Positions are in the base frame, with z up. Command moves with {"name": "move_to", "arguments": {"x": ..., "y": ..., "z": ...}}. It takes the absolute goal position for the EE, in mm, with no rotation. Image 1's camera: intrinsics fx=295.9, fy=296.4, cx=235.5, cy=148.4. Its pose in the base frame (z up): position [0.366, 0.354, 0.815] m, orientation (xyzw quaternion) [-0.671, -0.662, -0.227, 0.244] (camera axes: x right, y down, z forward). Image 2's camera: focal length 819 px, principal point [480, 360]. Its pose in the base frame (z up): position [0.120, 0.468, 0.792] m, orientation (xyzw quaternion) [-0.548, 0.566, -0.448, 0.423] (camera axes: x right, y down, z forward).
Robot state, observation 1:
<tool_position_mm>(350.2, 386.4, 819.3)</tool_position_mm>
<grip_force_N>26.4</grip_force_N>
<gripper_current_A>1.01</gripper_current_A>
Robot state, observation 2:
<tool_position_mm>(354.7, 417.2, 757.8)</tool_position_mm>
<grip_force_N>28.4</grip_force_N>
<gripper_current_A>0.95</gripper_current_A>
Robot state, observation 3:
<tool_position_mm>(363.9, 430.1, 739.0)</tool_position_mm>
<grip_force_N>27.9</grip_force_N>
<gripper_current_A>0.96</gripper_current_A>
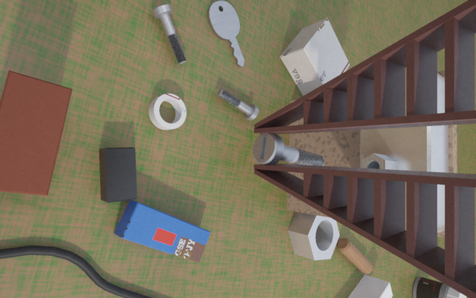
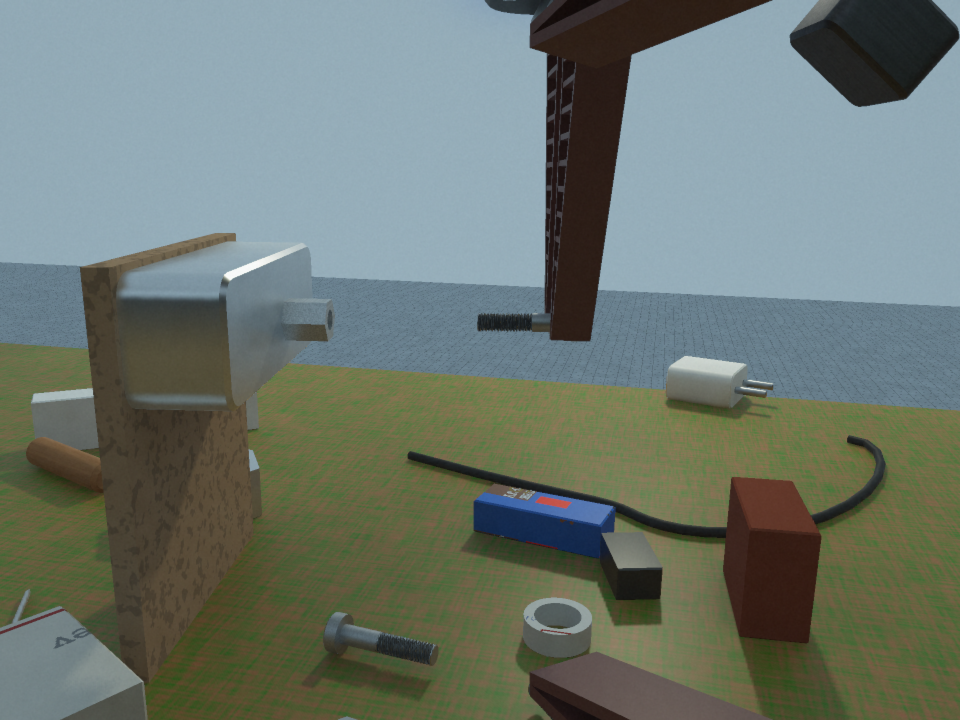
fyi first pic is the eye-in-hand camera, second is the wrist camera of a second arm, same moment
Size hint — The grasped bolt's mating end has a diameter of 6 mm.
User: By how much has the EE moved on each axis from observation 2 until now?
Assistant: (9.2, 12.9, -18.8)

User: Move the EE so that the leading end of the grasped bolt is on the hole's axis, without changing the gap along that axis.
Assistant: {"name": "move_to", "arguments": {"x": 363.7, "y": 430.1, "z": 738.7}}

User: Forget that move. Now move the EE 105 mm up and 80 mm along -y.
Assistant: {"name": "move_to", "arguments": {"x": 363.9, "y": 350.1, "z": 844.0}}
